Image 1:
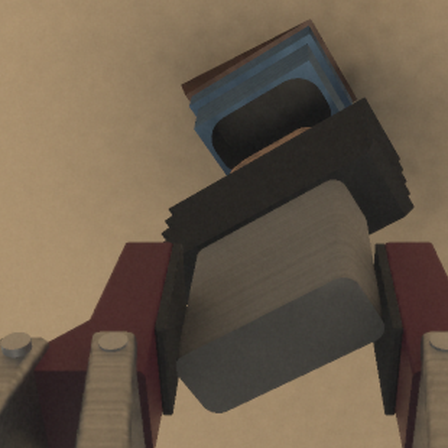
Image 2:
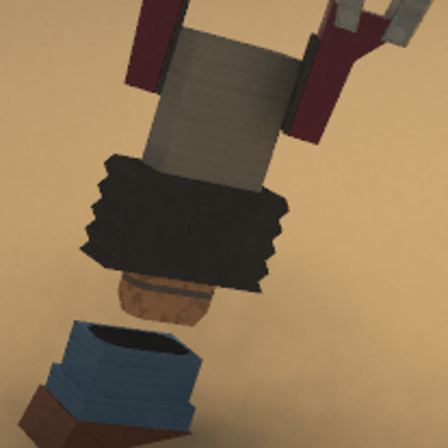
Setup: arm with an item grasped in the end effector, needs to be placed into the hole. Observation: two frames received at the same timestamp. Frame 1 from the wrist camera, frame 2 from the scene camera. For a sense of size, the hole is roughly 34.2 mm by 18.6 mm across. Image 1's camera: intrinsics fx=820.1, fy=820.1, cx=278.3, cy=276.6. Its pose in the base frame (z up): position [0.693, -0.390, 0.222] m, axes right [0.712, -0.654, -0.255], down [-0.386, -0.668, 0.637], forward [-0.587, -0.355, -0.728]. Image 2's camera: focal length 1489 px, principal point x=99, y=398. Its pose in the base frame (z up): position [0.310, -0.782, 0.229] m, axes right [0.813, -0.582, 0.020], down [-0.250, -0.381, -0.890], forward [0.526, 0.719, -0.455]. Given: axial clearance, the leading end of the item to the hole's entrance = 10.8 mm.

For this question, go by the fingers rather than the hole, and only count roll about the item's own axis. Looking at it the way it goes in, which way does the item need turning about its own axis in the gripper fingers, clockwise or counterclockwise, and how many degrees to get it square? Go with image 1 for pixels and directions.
31° clockwise

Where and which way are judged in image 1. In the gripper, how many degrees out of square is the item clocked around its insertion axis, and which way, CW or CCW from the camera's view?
31° CCW

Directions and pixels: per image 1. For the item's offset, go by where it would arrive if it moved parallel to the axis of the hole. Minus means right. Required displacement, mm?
3.3 mm

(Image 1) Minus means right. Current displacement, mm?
-3.3 mm

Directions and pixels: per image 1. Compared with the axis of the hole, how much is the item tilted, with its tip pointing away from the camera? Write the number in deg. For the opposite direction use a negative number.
1

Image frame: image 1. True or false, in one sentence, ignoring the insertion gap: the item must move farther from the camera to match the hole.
False, it must not move farther from the camera.

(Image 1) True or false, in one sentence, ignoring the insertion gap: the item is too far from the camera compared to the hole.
True, it is too far from the camera.
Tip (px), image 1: x=282, y=162
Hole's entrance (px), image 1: x=270, y=127
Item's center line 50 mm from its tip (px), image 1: x=280, y=251
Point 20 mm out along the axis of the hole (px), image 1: x=270, y=156
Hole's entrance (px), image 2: x=138, y=340
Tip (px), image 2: x=158, y=316
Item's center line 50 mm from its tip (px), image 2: x=205, y=162
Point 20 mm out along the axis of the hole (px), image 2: x=157, y=281
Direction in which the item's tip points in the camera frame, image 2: [-0.28, 0.91, 0.30]
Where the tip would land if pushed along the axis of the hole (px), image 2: x=147, y=348
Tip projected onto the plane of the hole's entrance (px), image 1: x=282, y=146

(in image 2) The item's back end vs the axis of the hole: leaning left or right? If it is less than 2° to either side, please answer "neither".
neither
